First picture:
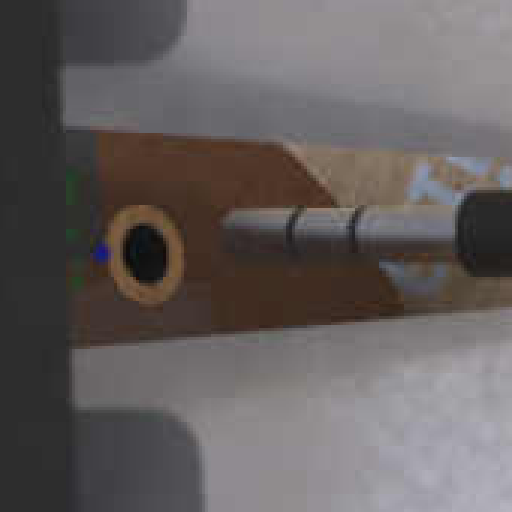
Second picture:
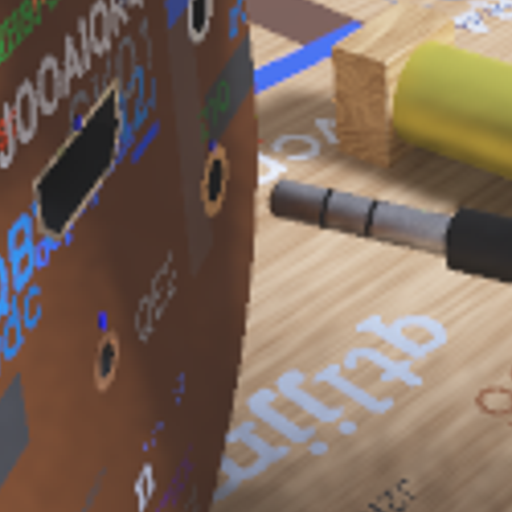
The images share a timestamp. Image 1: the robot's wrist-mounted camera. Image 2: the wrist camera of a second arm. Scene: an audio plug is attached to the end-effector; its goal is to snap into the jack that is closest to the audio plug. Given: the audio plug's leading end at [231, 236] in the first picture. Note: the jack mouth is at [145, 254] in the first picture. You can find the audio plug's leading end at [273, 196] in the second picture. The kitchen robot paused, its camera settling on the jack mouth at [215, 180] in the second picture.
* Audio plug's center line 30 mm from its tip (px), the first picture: [476, 234]
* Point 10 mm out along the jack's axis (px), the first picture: [220, 246]
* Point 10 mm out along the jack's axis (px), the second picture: [274, 187]
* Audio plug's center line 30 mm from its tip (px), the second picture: [455, 238]
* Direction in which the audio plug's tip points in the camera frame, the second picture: [-0.92, -0.14, 0.36]
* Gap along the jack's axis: 0.0094 m
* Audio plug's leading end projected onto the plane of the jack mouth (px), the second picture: [218, 190]
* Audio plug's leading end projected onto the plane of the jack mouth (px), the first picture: [162, 244]

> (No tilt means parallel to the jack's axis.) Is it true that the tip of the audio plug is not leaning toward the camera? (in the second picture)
Yes

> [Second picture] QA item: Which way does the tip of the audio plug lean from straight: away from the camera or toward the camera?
The tip leans 2° away from the camera.

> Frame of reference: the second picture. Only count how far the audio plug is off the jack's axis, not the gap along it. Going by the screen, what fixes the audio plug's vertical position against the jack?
Bring it higher

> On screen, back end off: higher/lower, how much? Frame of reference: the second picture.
Lower, 6°

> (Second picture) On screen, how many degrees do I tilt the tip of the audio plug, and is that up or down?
6°, down

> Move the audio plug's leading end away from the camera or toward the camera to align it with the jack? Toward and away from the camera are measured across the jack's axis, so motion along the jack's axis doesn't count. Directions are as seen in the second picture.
Toward

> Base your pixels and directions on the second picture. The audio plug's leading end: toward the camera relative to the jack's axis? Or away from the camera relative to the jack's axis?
Away
